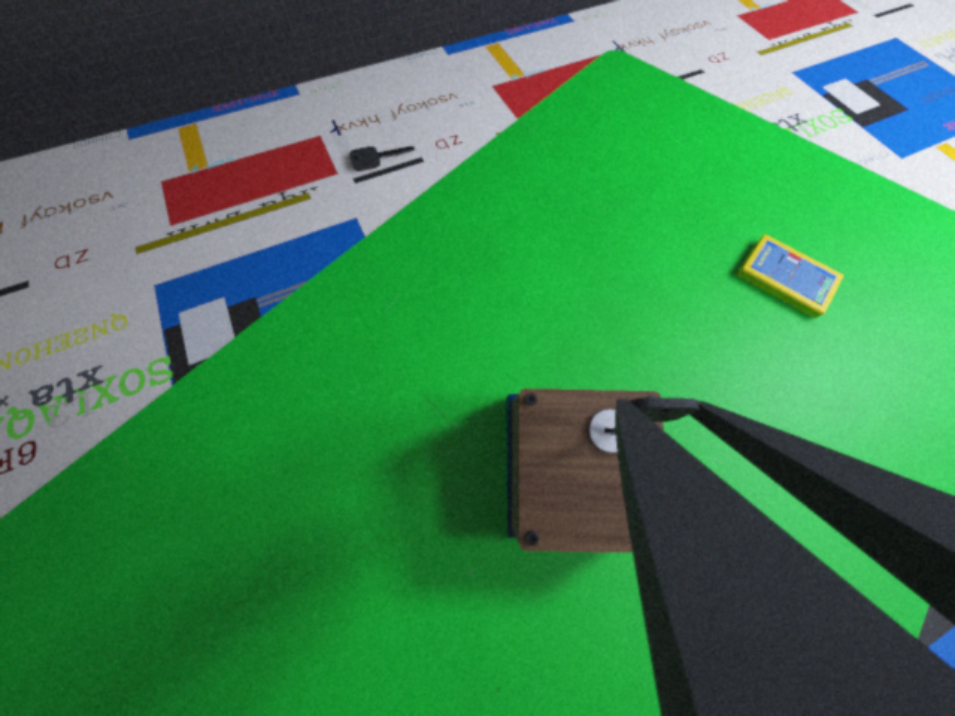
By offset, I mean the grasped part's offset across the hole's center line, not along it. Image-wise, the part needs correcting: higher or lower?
Higher

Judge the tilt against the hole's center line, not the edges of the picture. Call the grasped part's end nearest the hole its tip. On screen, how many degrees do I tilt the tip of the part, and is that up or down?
8°, up

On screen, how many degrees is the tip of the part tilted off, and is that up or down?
8°, down
